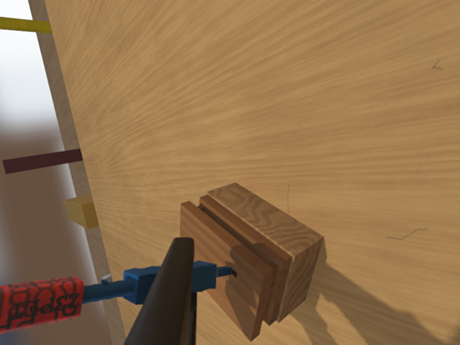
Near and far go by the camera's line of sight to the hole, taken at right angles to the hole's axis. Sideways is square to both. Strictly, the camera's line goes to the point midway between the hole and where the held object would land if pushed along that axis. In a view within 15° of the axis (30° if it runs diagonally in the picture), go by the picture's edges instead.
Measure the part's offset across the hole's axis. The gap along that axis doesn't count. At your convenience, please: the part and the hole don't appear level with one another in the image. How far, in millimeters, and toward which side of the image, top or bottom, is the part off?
Toward the top, 2 mm

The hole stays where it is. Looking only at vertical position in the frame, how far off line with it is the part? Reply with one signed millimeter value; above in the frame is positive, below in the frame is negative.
+2 mm

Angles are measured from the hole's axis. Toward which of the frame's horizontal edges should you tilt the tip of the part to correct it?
Toward the top edge

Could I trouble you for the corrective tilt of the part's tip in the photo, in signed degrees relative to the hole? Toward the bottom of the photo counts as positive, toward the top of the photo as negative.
-13.7°

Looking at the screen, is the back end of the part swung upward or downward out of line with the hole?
upward

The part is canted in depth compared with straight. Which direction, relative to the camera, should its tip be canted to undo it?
Toward the camera

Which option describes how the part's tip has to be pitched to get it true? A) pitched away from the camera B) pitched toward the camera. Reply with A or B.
B
